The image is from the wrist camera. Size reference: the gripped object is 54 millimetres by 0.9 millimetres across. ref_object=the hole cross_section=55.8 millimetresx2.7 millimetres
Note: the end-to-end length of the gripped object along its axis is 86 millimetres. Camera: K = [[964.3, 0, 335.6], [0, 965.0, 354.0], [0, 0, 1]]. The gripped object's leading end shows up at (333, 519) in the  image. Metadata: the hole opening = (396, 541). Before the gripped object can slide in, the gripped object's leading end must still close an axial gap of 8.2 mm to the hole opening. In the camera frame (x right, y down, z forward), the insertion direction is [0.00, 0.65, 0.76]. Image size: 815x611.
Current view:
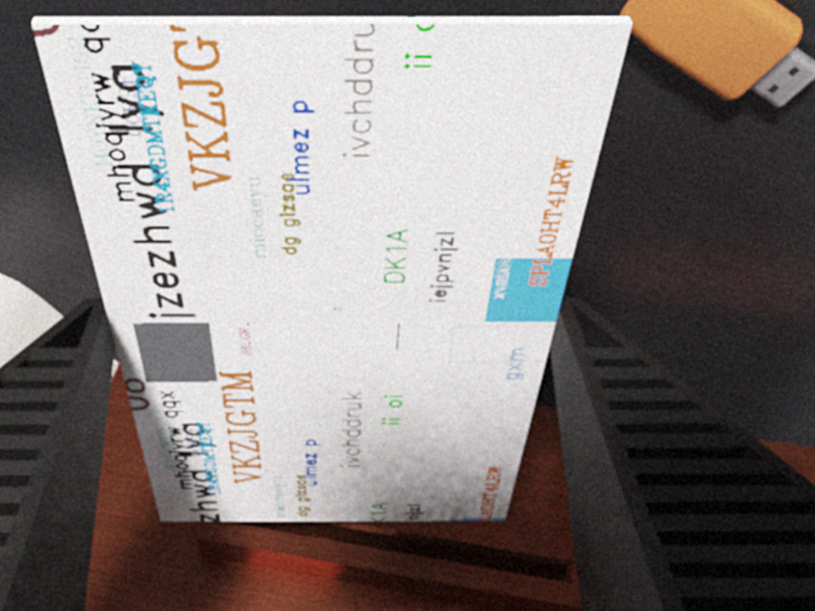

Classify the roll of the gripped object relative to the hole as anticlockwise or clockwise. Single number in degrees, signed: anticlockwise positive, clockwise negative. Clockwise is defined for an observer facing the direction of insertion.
12
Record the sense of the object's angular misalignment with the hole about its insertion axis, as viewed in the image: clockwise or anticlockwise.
anticlockwise
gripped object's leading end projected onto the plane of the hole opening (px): (333, 545)
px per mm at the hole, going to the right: 6.1
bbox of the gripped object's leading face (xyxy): [170, 516, 495, 522]
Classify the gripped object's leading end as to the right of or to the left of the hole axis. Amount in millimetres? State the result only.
10.4 mm left
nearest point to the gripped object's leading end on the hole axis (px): (399, 515)
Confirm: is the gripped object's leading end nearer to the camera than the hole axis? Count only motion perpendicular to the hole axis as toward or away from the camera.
yes
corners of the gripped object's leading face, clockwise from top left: (170, 517), (495, 516), (495, 521), (170, 522)
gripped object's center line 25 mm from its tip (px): (332, 424)
